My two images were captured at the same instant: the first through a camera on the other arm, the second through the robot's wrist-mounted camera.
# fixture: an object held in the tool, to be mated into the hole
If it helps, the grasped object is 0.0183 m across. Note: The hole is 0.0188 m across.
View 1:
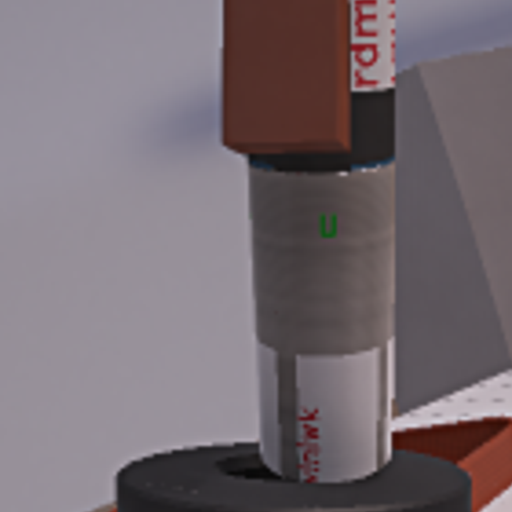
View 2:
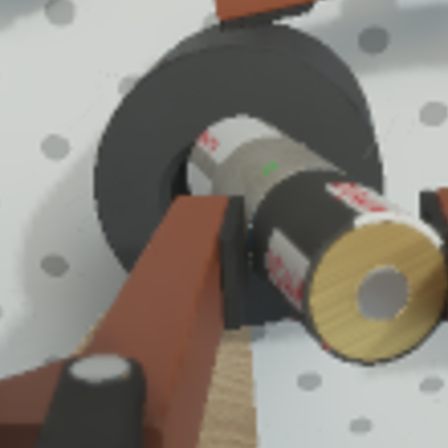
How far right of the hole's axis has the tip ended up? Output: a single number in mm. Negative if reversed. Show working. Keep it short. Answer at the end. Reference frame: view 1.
Tip at (325, 453), hole at (288, 465)
Gap along the axis ≈ 2.7 mm
Pushed straight in, it lands at (325, 472)
Its miss has a component of 36.8 px right
Scale that way ≈ 6.99 px/mm
Offset = 36.8 / 6.99 = 5.3 mm
So: 5.3
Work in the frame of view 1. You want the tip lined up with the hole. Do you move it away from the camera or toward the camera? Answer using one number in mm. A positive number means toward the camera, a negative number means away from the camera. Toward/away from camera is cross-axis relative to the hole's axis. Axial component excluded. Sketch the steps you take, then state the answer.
View 1: tip at (325, 453), hole at (288, 465)
View 2: tip at (240, 169), hole at (222, 199)
Let g be the gap along the axis, d the offset away from view 1's camera, and s the offset to the right in view 1
s ≈ 5.3 mm
In view 1 it looks 1.8 mm out along the axis: 0.98 g + 0.18 d = 1.8
In view 2 it looks 1.3 mm across the axis (right is positive): -0.87 d - 0.5 s = 1.3
Solving: g = 2.7 mm, d = -4.5 mm
So: -4.5
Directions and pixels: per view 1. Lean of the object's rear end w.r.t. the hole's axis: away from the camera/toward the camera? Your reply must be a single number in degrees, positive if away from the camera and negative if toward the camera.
-18
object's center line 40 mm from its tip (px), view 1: (321, 168)
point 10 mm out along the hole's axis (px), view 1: (289, 397)
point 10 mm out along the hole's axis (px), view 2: (217, 216)
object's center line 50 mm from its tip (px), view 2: (336, 254)
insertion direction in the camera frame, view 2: [-0.04, -0.17, 0.98]
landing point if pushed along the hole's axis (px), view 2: (241, 165)
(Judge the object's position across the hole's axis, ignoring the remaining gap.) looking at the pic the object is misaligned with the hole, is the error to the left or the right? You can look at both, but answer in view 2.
to the right
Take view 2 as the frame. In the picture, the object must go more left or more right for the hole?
More left
